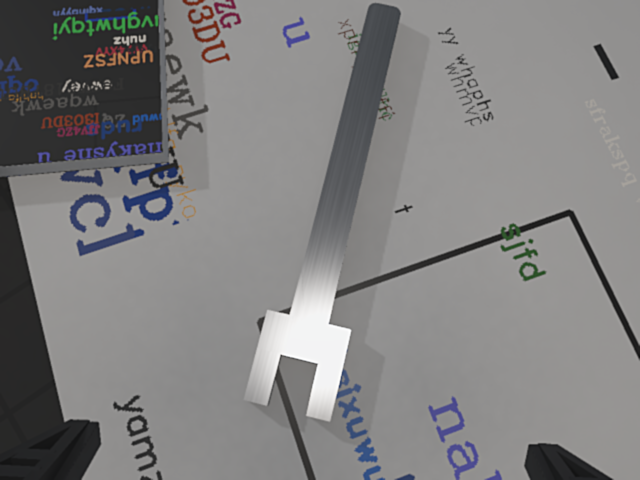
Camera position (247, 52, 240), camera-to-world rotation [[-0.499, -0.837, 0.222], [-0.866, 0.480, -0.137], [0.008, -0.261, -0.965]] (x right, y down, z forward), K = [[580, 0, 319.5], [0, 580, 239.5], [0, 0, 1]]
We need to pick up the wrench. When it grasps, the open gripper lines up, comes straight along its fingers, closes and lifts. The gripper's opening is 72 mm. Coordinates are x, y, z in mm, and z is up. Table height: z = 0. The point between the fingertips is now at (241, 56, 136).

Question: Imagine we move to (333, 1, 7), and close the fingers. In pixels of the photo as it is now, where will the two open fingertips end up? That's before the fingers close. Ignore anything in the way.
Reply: (235, 154) and (401, 162)

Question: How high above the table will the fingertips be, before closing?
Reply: 7 mm

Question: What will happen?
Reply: It's held firmly, and lifts cleanly.

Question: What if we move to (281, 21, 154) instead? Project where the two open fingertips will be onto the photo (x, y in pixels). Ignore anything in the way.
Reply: (155, 102) and (597, 123)
